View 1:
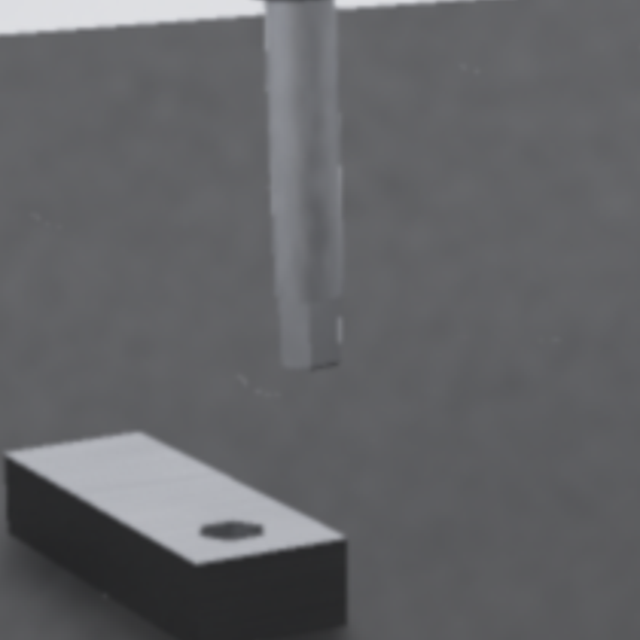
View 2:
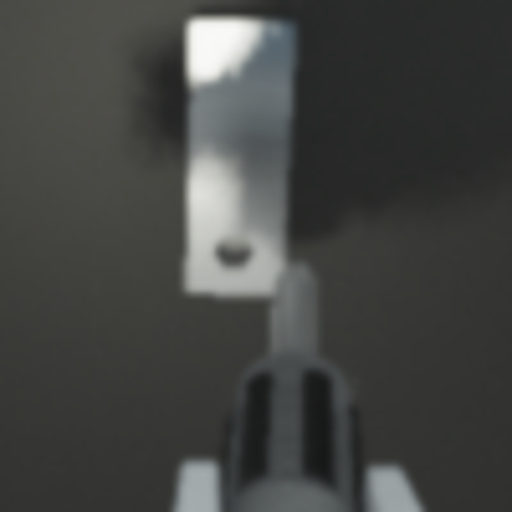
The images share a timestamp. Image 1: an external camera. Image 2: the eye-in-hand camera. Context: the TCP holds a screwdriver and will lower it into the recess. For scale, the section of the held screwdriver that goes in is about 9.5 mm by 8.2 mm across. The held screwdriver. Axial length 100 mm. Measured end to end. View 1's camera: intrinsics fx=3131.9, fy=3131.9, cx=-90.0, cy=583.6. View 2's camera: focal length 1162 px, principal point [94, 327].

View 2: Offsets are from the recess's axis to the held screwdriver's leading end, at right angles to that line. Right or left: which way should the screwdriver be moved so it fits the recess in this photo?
left

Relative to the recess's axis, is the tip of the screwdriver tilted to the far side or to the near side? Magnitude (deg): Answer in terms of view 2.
near side, 3°

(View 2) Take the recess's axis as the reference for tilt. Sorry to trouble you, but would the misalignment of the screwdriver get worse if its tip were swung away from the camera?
No

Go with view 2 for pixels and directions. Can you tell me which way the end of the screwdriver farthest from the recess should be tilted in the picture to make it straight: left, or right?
Right
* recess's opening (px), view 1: [231, 530]
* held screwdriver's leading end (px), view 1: [311, 361]
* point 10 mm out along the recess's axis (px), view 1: [230, 461]
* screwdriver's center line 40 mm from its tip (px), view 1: [302, 78]
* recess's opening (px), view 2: [233, 251]
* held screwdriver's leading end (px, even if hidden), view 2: [295, 278]
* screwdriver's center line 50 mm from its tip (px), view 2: [293, 388]
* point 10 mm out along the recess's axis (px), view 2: [233, 265]
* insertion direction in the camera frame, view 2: [0.11, -0.39, 0.91]
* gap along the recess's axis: 22.1 mm
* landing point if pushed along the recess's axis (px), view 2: [291, 246]
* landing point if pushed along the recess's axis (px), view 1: [313, 513]

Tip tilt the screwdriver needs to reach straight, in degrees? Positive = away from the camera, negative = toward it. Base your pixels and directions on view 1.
-5°

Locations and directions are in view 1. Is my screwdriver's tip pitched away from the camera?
Yes.
